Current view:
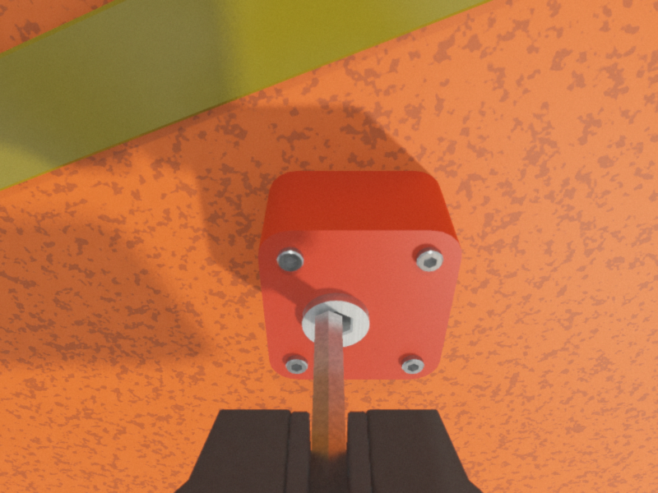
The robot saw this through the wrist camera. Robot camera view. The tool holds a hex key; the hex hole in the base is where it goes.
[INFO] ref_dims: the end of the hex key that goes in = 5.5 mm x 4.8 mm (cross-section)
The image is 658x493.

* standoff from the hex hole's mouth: 0.1 mm
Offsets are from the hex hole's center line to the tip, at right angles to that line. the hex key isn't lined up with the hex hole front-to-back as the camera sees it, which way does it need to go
back, away from the camera
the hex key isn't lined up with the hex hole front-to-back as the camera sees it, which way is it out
forward, toward the camera
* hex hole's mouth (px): (335, 325)
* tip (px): (328, 320)
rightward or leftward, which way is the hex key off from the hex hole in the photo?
leftward
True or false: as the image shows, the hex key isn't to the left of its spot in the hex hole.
False
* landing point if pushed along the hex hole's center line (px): (328, 319)
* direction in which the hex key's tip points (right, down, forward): [0.00, -0.61, 0.79]
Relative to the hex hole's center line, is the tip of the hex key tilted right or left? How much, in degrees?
0°
